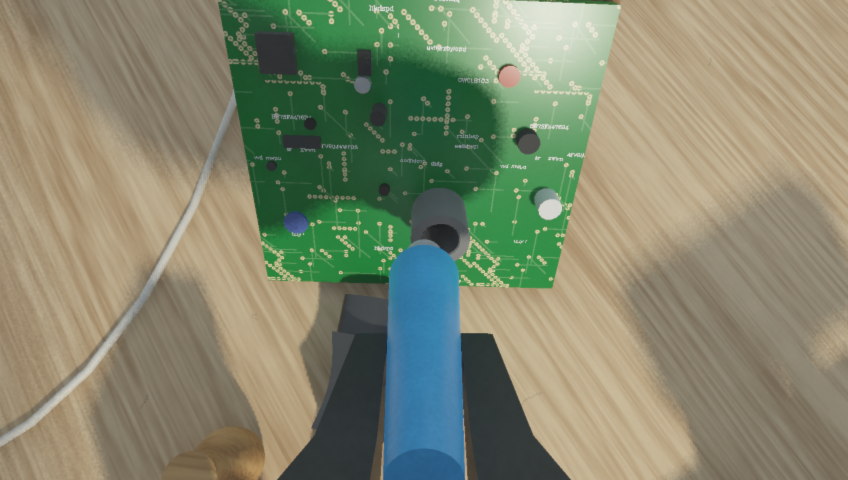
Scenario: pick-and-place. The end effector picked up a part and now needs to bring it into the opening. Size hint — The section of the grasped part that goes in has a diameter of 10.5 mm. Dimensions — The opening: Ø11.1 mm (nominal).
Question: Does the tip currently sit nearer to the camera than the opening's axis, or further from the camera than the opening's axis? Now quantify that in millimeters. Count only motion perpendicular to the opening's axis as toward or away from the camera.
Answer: 0.6 mm nearer
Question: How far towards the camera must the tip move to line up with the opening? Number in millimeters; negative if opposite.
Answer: -0.6
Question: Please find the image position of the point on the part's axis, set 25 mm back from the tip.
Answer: (424, 293)
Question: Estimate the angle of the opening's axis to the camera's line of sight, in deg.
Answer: 34
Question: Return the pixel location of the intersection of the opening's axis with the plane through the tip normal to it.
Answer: (441, 258)
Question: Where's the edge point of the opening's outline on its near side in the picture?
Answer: (440, 224)
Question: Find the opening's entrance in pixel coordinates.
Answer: (440, 240)
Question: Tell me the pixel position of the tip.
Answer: (424, 256)
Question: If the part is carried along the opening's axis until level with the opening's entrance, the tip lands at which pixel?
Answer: (423, 239)
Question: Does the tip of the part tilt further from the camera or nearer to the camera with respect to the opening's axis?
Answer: Further
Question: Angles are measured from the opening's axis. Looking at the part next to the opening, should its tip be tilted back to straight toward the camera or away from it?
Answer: Its tip should be tilted back toward the camera.
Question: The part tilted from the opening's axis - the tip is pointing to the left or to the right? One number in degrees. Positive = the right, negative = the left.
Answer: 0
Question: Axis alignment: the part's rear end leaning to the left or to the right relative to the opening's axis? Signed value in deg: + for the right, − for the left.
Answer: 0
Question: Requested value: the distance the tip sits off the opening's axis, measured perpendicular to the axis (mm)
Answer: 4.8
